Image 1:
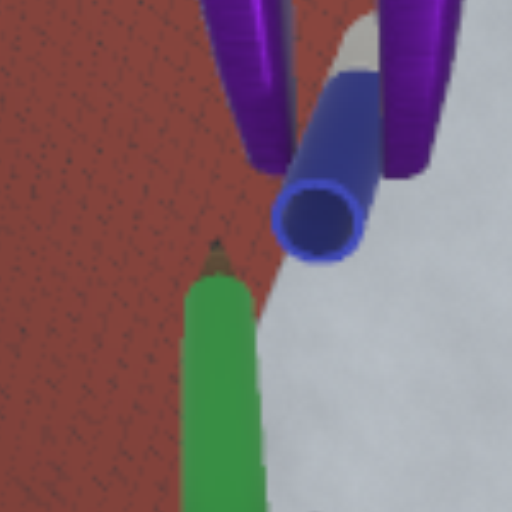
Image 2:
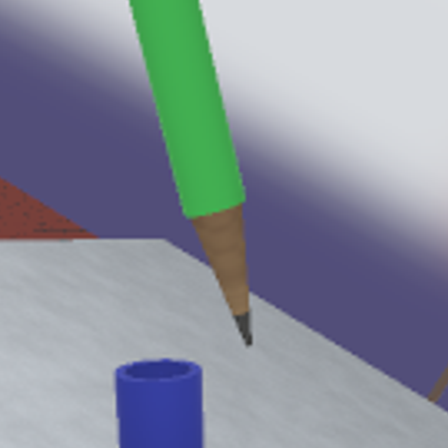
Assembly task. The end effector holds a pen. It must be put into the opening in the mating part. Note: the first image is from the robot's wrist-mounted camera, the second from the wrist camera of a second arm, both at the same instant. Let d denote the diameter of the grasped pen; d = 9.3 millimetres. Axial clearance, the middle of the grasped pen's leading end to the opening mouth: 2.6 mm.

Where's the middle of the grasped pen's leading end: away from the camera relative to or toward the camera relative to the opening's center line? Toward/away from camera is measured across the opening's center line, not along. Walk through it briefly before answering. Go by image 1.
Image 1: leading end at (216, 241), opening at (317, 222)
Image 2: leading end at (249, 345), opening at (157, 370)
Let g be the gap along the axis, d the offset away from image 1's camera, and s the offset to the right in image 1
s ≈ -12.2 mm
In image 1 it looks 7.3 mm out along the axis: 0.45 g + 0.89 d + 0.05 s = 7.3
In image 2 it looks 3.1 mm out along the axis: 0.97 g + 0.24 d + 0.1 s = 3.1
Solving: g = 2.6 mm, d = 7.6 mm
Final answer: Away
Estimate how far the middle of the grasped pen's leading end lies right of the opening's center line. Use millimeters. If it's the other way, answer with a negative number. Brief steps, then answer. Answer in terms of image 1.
Leading end at (216, 241), opening at (317, 222)
Gap along the axis ≈ 2.6 mm
Pushed straight in, it lands at (220, 233)
Its miss has a component of 85.3 px left
Scale that way ≈ 7.01 px/mm
Offset = 85.3 / 7.01 = 12.2 mm
Final answer: -12.2
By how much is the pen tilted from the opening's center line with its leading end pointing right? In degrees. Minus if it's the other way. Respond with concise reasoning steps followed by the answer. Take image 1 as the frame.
Leading end at (216, 241)
50 mm back along its center line: (221, 413)
If it were straight, that would be at (130, 426)
The difference has a component of 79.5 px right
At about 8.51 px/mm, that's 79.5 / 8.51 = 9.3 mm
Its tail end leans asin(9.3 / 50) = 11° that way, so its leading end points left
Final answer: -11
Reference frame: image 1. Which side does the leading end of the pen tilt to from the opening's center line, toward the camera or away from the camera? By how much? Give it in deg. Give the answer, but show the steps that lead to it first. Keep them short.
Leading end at (216, 241)
50 mm back along its center line: (221, 413)
If it were straight, that would be at (130, 426)
The difference has a component of 40.7 px toward the camera
At about 7.0 px/mm, that's 40.7 / 7.0 = 5.8 mm
Its tail end leans asin(5.8 / 50) = 7° that way, so its leading end points away from the camera
Final answer: Away, 7°
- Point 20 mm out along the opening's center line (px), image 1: (294, 287)
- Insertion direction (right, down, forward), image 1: [0.23, -0.54, 0.81]
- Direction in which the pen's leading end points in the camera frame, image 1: [0.02, -0.52, 0.86]
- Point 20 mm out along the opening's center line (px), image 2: (151, 236)
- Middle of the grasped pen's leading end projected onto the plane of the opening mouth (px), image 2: (249, 361)
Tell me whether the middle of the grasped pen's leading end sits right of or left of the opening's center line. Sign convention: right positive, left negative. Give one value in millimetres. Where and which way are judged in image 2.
14.0
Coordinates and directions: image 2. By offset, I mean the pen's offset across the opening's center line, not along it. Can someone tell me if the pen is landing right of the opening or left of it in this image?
It's landing right of it.
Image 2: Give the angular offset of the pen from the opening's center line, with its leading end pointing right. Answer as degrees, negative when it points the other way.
12
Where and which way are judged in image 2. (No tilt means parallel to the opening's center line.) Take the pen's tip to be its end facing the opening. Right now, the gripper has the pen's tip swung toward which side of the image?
Right
